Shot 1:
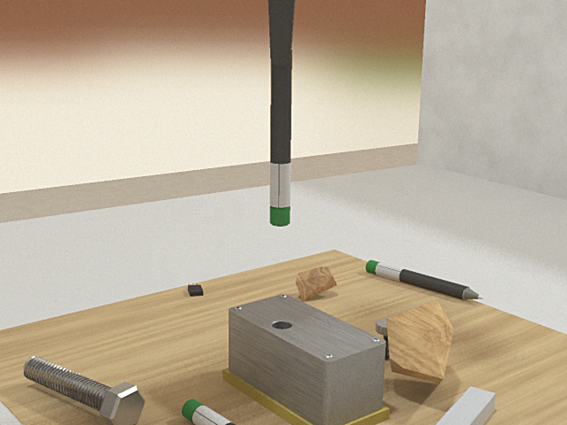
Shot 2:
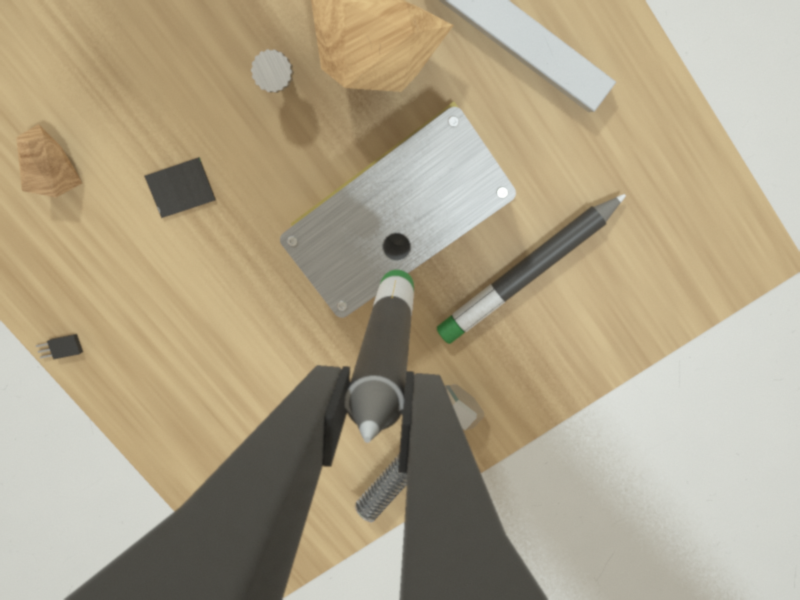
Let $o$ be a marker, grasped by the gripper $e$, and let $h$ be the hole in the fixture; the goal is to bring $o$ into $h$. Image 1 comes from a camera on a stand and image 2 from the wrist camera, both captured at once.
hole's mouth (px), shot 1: (281, 324)
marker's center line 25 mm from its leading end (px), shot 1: (280, 184)
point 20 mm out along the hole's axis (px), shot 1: (282, 295)
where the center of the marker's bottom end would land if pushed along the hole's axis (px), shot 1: (278, 327)
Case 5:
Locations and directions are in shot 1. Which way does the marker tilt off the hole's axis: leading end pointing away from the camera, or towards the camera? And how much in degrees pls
0°
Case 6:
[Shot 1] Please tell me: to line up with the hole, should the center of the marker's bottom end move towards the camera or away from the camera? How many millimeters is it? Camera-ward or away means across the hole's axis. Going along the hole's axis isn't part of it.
3.5 mm away
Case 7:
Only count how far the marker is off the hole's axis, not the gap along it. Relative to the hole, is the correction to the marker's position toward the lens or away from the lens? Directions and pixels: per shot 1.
Away from the lens
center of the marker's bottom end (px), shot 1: (279, 224)
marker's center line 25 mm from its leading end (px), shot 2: (393, 303)
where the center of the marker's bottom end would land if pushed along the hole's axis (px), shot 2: (404, 252)
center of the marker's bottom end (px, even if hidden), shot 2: (397, 285)
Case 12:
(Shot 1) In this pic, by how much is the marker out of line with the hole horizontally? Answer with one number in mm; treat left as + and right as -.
+2.2 mm
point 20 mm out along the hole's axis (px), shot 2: (394, 254)
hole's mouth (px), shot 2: (396, 246)
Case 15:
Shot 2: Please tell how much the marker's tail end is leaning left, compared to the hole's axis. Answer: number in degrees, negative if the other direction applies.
0
